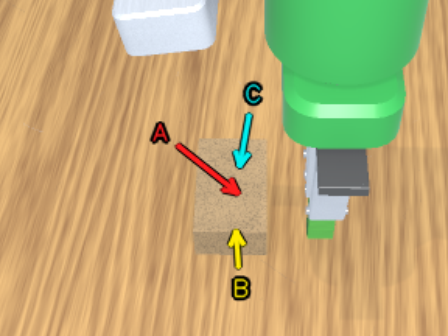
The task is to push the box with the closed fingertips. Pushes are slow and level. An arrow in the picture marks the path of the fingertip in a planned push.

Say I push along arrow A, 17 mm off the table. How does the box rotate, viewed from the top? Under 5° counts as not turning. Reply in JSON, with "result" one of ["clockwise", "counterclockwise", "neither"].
{"result": "clockwise"}
